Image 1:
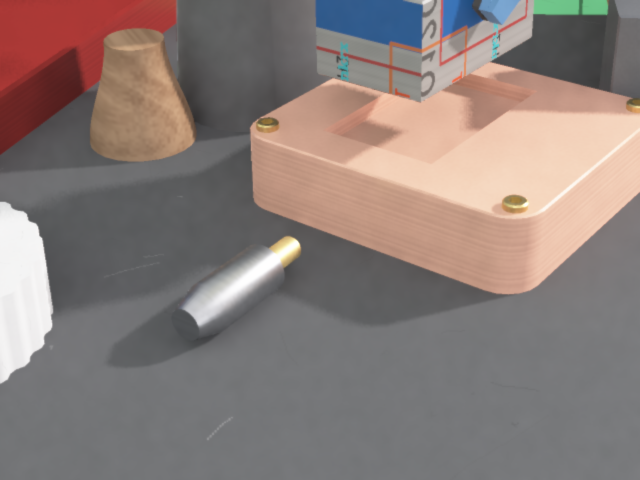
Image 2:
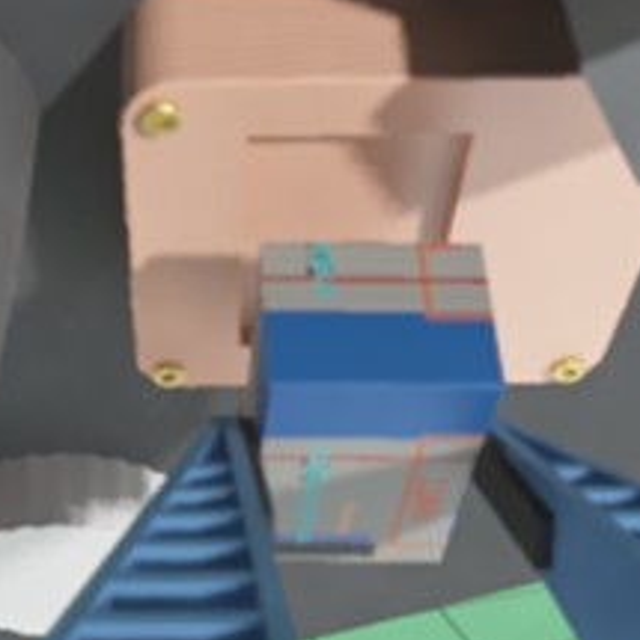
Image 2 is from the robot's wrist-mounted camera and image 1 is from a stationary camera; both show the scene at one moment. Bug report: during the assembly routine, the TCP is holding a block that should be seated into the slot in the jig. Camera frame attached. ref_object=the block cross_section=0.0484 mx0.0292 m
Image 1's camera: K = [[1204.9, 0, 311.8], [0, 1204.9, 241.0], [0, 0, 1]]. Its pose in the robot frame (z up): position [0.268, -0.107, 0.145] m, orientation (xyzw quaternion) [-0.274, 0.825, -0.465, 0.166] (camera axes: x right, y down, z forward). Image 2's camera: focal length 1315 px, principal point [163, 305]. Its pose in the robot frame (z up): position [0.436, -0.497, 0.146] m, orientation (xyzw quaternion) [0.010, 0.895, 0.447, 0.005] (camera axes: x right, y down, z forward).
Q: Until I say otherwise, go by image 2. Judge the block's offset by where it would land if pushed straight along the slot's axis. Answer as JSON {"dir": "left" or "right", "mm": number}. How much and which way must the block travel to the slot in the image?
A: {"dir": "right", "mm": 0.7}
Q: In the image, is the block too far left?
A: Yes
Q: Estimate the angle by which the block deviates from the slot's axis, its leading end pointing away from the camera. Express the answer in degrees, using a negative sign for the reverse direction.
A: 0.1
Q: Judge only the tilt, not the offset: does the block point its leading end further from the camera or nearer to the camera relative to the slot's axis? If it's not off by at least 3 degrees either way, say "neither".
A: neither
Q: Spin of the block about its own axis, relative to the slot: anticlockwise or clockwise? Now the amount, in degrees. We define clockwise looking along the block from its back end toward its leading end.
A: Clockwise, 1.3 degrees
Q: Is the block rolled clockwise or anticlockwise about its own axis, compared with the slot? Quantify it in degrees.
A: Clockwise, 1.3 degrees
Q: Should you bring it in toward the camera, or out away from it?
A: In toward the camera
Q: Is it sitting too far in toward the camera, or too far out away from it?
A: Too far out away from it
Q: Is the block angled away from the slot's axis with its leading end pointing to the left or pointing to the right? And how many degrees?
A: Right, 0.7 degrees
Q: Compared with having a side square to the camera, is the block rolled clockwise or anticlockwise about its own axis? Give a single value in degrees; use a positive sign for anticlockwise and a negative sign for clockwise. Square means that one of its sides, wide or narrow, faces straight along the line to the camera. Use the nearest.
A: -9.3
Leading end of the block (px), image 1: [427, 56]
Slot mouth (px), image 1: [433, 110]
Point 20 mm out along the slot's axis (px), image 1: [436, 34]
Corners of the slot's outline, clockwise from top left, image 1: [323, 130], [434, 64], [537, 91], [431, 164]
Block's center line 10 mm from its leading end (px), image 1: [428, 16]
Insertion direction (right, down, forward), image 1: [0.02, 0.86, 0.51]
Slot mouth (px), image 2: [344, 250]
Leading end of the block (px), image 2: [350, 345]
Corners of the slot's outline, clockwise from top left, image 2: [247, 136], [474, 133], [424, 344], [239, 346]
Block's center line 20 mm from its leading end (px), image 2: [360, 463]
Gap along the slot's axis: 15.3 mm
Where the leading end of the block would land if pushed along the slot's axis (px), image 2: [341, 264]
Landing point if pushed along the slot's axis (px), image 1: [425, 114]
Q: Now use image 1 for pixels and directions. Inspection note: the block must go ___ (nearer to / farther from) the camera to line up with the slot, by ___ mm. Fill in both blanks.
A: Farther from, 2.6 mm
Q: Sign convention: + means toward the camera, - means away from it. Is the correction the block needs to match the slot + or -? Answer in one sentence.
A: The correction is -.
